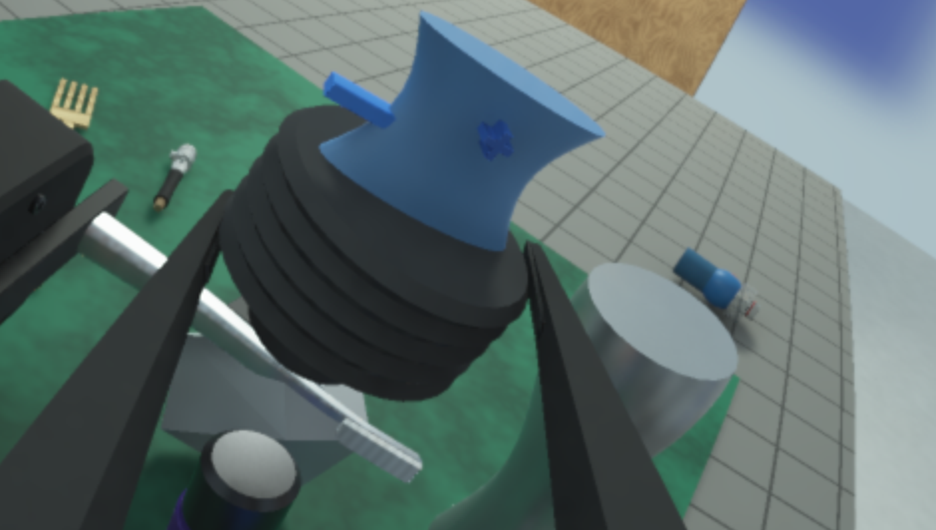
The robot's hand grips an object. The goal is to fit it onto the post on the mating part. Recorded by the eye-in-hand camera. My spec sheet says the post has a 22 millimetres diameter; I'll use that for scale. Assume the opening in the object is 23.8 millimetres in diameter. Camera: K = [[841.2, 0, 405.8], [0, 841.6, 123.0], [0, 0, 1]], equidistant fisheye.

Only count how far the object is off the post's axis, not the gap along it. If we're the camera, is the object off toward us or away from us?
away from us

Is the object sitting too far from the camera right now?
Yes

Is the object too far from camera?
Yes

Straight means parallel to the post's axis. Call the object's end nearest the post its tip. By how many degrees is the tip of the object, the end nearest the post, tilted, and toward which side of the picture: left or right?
12° to the left

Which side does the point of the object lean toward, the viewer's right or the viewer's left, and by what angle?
The viewer's left, 12°
